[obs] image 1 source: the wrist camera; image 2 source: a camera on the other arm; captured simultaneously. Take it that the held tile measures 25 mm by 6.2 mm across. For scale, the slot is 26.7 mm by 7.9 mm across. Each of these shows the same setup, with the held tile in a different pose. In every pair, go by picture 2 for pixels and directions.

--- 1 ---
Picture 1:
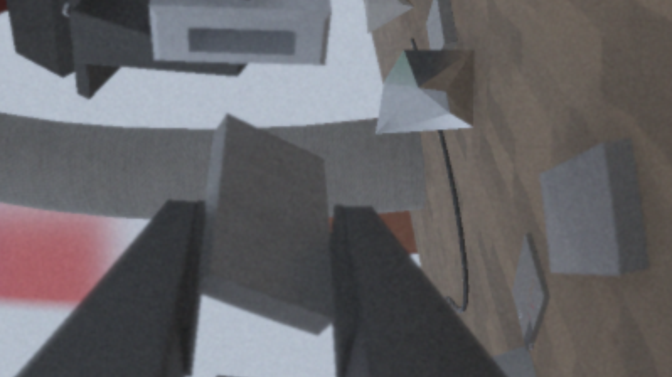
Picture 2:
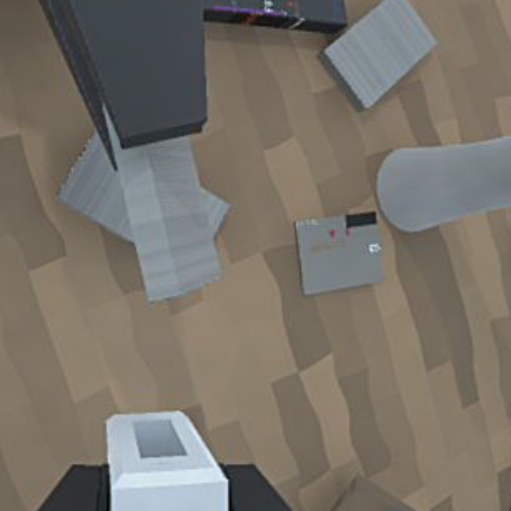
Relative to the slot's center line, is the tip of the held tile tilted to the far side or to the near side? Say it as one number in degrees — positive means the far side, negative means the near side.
1
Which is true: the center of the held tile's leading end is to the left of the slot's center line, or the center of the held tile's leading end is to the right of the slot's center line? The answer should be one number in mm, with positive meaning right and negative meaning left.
7
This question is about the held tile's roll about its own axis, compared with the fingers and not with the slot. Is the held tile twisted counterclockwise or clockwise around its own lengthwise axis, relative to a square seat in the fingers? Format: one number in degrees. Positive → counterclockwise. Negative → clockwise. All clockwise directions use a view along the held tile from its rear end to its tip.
-28
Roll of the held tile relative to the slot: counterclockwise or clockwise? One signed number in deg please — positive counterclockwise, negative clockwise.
-28

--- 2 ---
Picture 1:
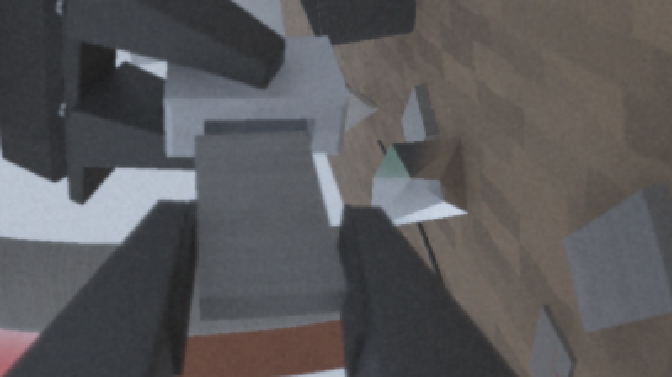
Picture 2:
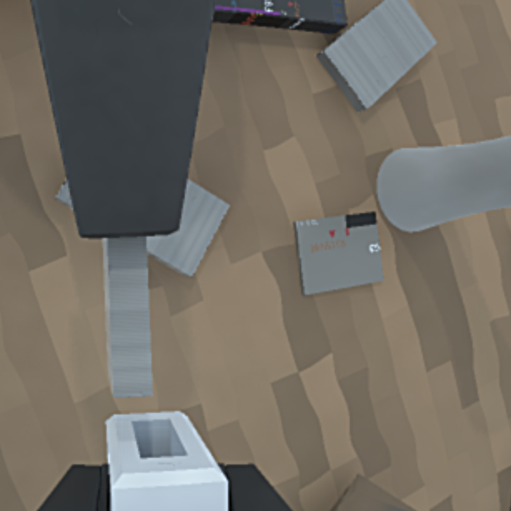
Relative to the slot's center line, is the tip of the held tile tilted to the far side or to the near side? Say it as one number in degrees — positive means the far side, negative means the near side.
-1
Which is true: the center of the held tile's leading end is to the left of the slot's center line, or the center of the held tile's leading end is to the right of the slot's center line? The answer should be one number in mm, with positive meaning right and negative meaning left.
-5
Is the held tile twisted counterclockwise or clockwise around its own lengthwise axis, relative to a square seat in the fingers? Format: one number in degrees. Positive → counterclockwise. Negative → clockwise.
0
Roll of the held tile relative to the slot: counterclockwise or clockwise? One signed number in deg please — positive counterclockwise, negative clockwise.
1

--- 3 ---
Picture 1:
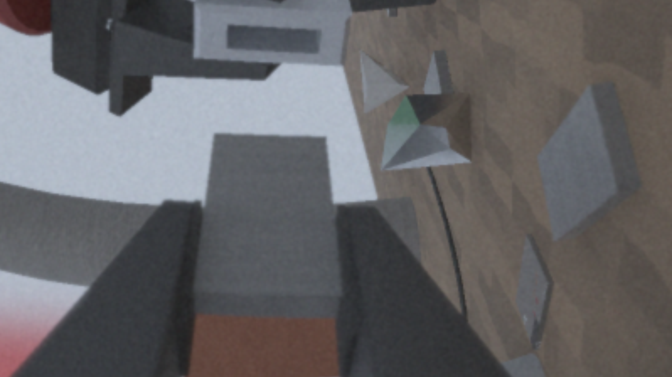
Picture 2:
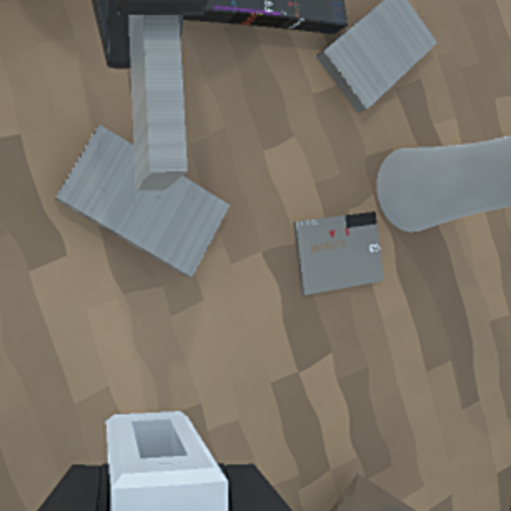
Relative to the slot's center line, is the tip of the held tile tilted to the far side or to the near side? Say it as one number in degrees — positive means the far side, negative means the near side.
0
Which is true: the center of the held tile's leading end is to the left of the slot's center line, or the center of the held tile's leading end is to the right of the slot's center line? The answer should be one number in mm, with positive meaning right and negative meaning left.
2
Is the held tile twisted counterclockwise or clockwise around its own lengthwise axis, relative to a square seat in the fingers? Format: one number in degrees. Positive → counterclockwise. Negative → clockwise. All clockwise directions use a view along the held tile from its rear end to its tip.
0
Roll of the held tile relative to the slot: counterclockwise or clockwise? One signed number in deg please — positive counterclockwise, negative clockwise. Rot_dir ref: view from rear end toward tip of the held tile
2

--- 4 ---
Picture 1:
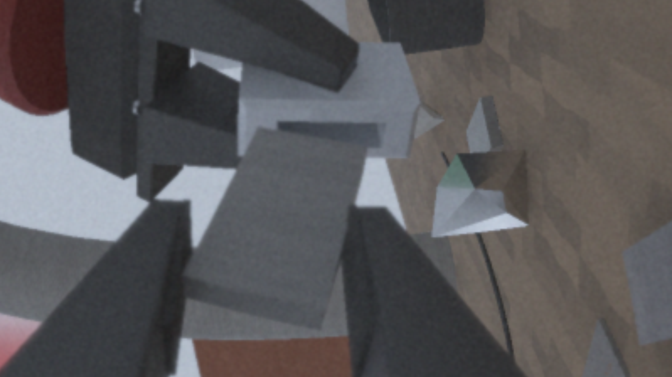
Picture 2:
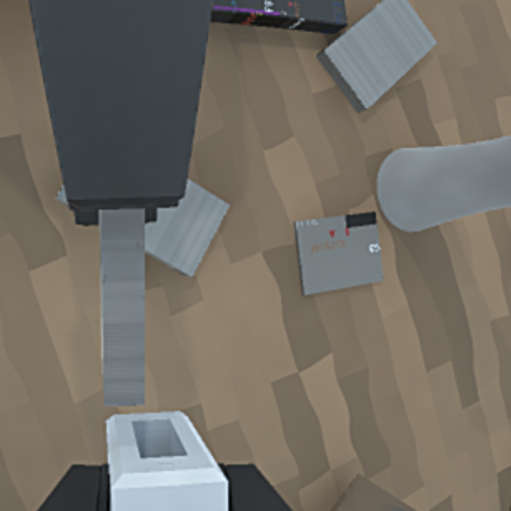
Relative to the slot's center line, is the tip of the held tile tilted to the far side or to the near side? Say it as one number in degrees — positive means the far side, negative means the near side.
15
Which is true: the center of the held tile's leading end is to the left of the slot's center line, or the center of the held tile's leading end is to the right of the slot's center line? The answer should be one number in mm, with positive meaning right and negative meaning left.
-6
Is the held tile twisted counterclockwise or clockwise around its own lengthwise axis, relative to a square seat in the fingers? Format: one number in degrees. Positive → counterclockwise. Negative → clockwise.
0
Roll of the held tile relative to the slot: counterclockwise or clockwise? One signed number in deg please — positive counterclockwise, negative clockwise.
0
